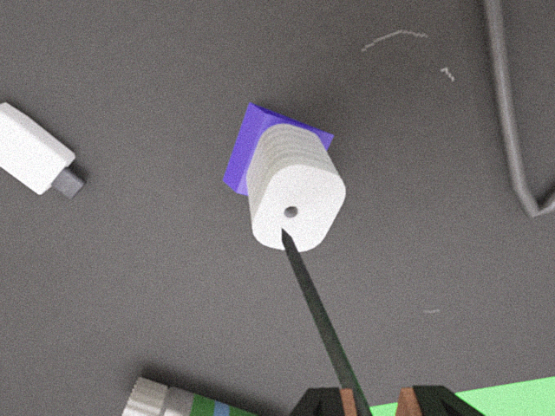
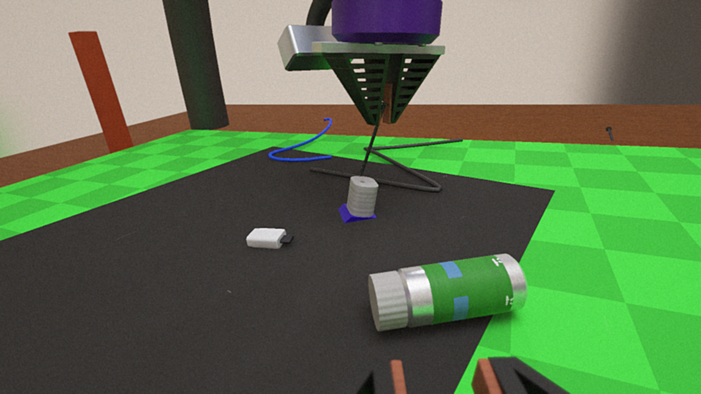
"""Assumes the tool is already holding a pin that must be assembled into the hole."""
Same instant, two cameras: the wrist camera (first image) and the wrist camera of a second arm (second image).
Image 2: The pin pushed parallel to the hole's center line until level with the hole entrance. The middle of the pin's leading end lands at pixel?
(359, 182)
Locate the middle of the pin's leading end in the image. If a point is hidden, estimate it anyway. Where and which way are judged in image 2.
(360, 175)
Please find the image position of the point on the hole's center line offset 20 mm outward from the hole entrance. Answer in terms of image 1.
(308, 273)
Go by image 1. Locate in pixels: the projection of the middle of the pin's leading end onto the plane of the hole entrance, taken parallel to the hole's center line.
(278, 215)
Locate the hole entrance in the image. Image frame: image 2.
(362, 181)
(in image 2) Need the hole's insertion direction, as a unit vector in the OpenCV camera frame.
[-0.13, 0.92, 0.36]
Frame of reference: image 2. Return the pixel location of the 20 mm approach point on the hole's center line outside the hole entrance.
(366, 155)
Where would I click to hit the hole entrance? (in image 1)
(291, 212)
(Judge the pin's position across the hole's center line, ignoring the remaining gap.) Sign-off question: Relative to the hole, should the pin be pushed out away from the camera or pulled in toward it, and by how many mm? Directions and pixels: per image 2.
Out away from the camera, 2.1 mm
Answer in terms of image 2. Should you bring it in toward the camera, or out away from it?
Out away from it
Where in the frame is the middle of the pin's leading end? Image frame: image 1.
(281, 227)
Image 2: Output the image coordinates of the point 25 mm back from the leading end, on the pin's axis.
(371, 142)
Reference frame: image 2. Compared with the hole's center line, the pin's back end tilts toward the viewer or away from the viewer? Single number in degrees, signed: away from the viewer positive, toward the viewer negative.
2
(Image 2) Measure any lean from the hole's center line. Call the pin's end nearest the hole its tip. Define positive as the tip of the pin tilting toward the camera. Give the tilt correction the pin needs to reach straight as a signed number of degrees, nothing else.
-2
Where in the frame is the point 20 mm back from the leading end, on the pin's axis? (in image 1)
(312, 298)
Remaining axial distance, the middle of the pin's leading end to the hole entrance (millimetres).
4.9 mm
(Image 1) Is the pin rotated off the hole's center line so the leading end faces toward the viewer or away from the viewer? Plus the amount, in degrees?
6° toward
